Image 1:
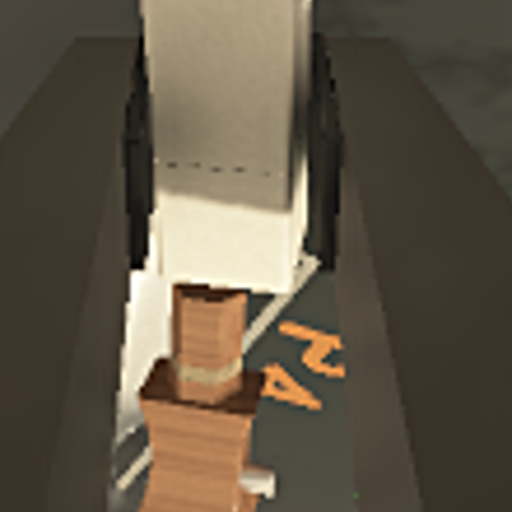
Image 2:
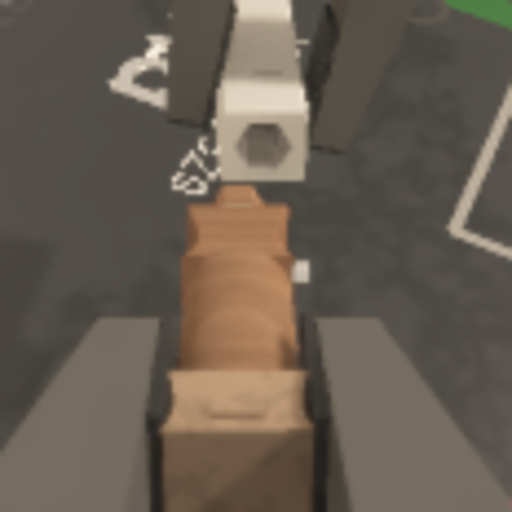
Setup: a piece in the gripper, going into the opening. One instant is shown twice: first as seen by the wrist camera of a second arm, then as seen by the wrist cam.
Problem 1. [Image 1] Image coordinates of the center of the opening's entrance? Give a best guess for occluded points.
(234, 248)
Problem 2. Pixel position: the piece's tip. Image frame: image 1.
(209, 286)
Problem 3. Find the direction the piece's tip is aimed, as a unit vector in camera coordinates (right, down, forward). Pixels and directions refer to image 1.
[0.05, -0.97, -0.24]
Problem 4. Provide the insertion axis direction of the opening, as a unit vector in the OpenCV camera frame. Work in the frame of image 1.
[-0.02, -0.89, -0.45]
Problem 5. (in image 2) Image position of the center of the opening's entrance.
(263, 147)
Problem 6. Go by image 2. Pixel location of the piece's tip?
(237, 209)
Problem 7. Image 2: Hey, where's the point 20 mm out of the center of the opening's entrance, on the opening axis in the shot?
(269, 222)
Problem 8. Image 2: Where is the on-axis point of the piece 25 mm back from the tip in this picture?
(237, 276)
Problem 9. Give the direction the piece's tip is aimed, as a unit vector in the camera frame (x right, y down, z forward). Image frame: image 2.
[0.00, -0.39, 0.92]
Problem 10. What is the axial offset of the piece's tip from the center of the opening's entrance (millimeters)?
9.5 mm
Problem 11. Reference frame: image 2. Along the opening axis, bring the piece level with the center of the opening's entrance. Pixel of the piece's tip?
(236, 174)
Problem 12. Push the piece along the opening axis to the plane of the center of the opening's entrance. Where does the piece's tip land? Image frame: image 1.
(206, 216)
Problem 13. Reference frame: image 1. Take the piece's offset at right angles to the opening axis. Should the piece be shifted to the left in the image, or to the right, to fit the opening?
It should be shifted to the right.
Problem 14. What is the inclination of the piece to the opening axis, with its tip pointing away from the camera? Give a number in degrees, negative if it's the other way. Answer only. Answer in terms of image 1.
13
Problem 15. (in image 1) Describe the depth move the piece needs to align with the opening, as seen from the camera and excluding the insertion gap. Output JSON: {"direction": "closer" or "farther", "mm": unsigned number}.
{"direction": "closer", "mm": 5.4}
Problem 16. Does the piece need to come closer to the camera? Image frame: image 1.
Yes.
